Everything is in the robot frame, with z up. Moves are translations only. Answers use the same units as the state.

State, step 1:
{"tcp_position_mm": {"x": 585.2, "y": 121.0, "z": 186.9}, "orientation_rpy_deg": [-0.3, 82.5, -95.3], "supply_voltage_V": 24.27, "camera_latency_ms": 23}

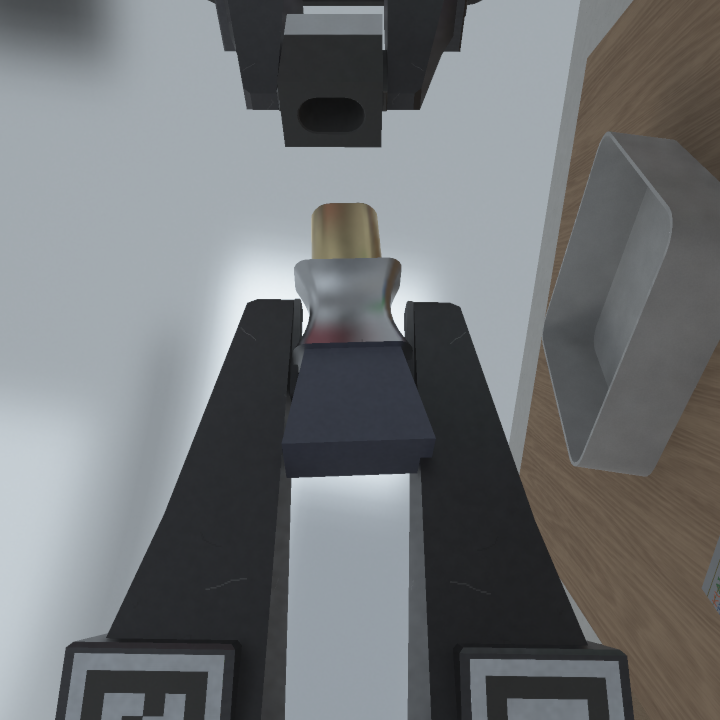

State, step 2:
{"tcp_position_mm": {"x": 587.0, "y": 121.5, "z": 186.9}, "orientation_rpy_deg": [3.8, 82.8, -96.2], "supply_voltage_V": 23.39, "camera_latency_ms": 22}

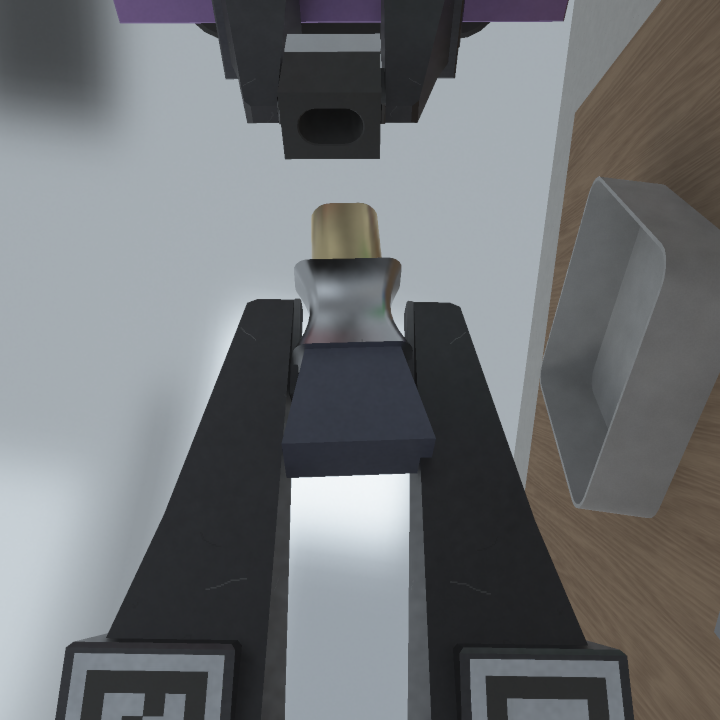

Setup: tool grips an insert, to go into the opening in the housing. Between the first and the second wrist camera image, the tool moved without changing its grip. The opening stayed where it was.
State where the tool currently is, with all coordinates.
{"x": 587.0, "y": 121.5, "z": 186.9}
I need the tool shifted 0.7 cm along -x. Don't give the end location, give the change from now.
{"x": -7.0, "y": 0.0, "z": 0.0}
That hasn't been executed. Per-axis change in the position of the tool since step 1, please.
{"x": 1.8, "y": 0.5, "z": 0.0}
